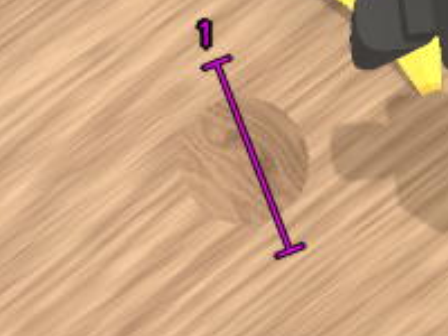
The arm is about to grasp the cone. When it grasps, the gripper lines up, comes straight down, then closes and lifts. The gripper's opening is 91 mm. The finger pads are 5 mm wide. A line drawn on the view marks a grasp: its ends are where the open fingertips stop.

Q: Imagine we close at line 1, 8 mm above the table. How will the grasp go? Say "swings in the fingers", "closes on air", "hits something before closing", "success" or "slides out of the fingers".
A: slides out of the fingers
